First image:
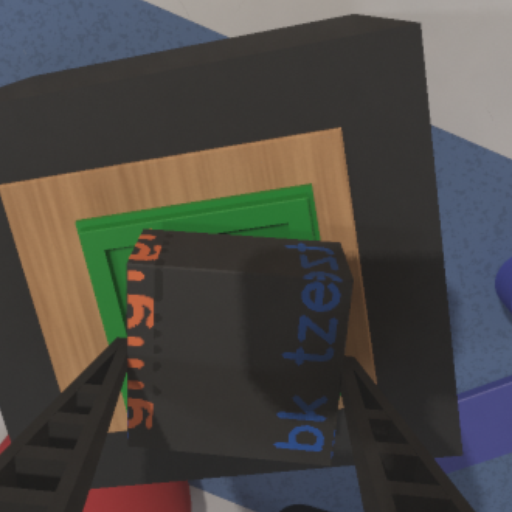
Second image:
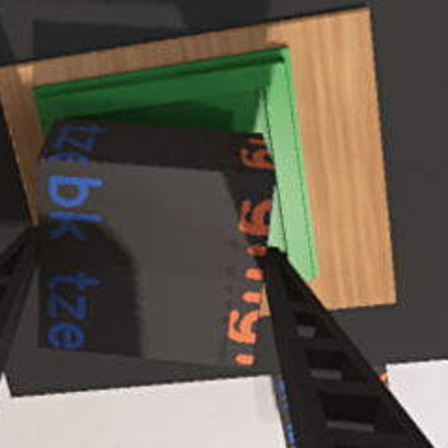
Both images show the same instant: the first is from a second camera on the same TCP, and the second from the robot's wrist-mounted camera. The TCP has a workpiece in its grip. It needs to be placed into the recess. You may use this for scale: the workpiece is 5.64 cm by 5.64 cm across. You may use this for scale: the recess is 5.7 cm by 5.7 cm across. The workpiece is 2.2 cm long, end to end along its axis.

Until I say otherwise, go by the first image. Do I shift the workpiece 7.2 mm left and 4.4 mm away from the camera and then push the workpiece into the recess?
Not yet. Twist the workpiece 13.3 degrees counterclockwise, as seen from its rear end. Then make that move, and push it straight in.
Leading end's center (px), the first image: (235, 321)
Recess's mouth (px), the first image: (212, 319)
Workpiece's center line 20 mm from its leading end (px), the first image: (233, 364)
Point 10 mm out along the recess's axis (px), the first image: (209, 338)
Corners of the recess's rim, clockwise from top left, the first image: (104, 249), (288, 222), (316, 385), (144, 404)
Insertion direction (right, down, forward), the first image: [0.08, -0.26, 0.96]
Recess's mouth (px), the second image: (179, 192)
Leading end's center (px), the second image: (152, 215)
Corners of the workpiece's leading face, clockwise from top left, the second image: (55, 117), (262, 132), (242, 306), (54, 289)
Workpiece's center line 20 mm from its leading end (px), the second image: (149, 261)
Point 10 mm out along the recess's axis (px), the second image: (179, 212)
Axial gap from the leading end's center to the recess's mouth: 6.4 mm
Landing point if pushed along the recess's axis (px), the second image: (153, 202)
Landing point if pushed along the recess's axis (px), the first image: (236, 309)
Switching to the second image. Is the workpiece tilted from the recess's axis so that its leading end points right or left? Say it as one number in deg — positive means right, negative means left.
0.0
